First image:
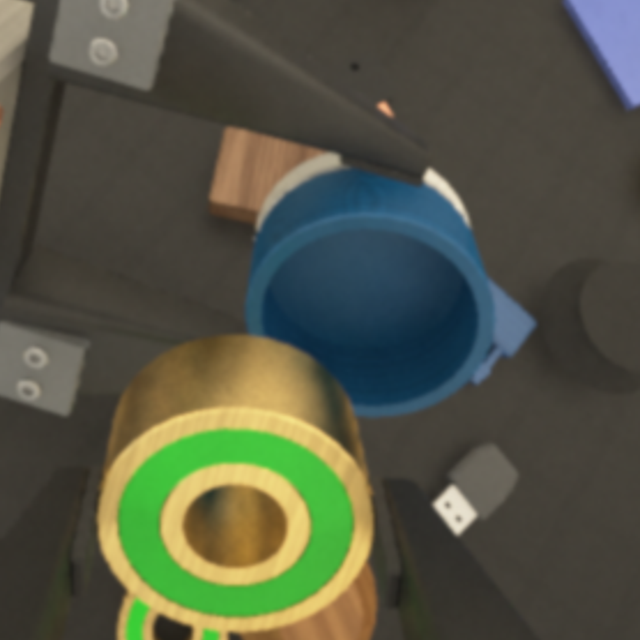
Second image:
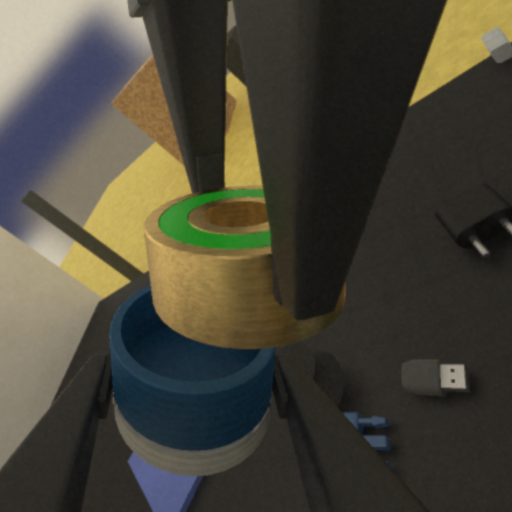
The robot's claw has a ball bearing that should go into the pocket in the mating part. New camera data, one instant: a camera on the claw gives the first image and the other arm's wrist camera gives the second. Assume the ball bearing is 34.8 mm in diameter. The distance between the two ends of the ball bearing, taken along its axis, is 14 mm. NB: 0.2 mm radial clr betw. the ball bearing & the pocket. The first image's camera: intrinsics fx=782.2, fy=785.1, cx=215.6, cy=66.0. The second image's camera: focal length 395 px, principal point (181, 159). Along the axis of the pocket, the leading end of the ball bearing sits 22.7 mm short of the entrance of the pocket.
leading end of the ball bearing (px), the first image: (234, 440)
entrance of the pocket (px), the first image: (367, 321)
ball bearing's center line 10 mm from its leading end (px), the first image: (235, 498)
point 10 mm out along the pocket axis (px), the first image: (371, 364)
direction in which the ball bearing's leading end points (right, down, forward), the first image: [0.02, -0.28, 0.96]
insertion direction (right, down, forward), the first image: [0.12, -0.35, 0.93]
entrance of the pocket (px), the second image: (192, 323)
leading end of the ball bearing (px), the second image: (245, 285)
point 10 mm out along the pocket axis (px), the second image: (192, 288)
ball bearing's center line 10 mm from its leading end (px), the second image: (241, 236)
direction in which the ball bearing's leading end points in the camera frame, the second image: [0.10, 0.97, 0.21]
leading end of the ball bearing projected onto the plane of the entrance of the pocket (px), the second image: (239, 382)
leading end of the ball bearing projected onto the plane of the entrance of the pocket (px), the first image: (248, 333)
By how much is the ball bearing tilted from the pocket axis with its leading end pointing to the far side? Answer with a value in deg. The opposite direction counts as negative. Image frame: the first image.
4.3
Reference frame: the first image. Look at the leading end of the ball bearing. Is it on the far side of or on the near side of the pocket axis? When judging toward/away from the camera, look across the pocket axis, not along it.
far side
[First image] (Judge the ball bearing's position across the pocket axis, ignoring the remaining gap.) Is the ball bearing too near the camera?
No
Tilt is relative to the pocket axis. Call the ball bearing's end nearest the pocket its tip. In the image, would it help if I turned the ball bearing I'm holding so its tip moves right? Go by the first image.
Yes
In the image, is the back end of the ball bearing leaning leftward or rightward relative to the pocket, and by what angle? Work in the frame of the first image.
Rightward, 6.0°
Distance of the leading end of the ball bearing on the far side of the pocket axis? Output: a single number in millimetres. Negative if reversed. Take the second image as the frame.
-17
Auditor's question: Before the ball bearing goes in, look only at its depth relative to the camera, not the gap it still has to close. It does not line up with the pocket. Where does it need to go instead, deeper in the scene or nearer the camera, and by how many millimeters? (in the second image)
Deeper in the scene, 17 mm
